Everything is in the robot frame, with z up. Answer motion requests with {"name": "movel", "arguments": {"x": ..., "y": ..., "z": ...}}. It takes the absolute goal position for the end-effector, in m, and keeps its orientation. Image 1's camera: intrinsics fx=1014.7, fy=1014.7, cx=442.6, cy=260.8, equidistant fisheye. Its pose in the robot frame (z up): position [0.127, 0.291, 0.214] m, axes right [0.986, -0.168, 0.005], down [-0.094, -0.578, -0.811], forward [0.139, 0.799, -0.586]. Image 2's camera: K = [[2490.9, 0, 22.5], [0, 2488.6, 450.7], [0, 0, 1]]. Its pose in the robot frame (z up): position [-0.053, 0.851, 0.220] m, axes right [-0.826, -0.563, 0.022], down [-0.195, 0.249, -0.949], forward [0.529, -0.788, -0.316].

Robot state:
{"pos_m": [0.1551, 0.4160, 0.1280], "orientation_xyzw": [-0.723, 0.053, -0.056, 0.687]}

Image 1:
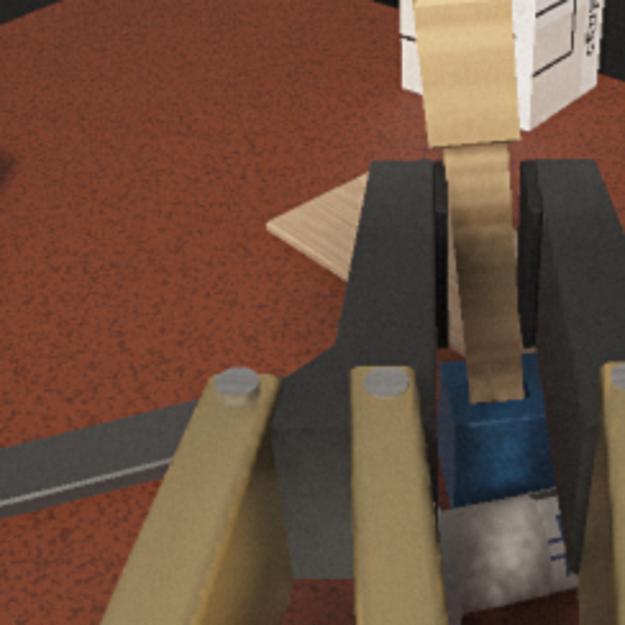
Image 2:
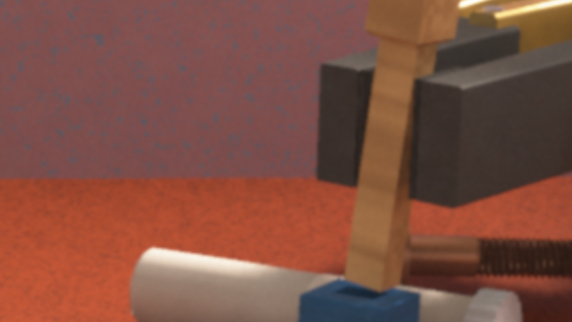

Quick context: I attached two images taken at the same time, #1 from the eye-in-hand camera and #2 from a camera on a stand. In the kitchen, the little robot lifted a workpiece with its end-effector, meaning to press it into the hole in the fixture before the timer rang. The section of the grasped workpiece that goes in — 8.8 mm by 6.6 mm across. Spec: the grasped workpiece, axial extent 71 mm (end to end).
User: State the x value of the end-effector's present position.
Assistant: 0.1551 m
